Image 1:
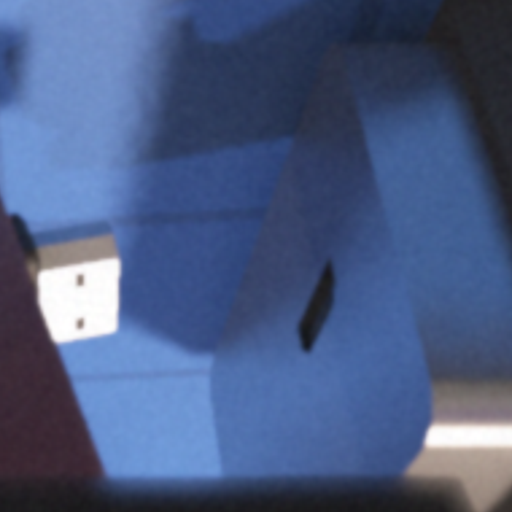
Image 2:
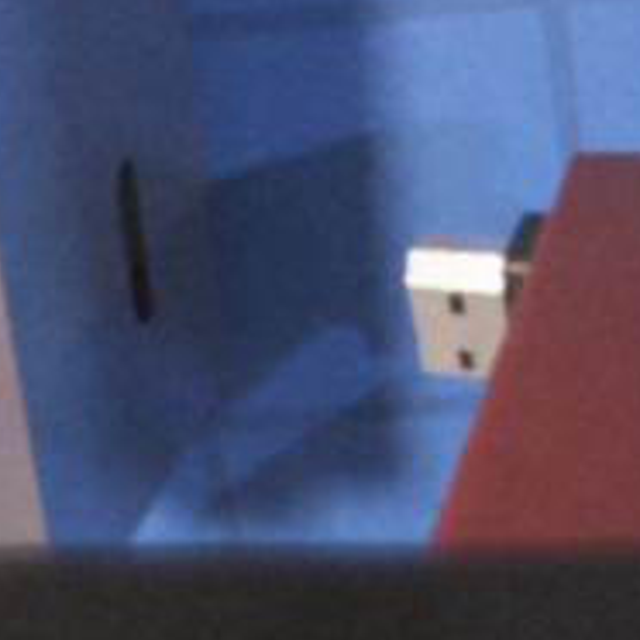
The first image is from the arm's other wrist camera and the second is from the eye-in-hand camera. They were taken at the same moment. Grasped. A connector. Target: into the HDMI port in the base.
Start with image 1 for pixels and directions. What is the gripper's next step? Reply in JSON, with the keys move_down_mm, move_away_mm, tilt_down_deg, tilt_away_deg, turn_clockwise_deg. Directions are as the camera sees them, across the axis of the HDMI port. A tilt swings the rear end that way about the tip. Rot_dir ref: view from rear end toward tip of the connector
{"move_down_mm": 3.3, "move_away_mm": 5.3, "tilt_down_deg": -10, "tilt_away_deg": 7, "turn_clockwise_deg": 17}
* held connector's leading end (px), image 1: [111, 282]
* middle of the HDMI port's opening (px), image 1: [316, 311]
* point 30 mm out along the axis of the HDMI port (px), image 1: [55, 312]
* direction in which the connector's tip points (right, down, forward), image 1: [0.98, -0.18, 0.12]
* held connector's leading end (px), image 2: [421, 312]
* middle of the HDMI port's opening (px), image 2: [134, 244]
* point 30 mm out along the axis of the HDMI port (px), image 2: [485, 243]
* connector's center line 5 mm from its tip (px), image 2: [477, 316]
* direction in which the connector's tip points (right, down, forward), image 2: [-0.98, -0.08, 0.19]
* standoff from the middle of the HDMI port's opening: 24.3 mm
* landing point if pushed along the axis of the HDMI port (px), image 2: [143, 313]
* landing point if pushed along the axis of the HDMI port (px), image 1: [332, 282]
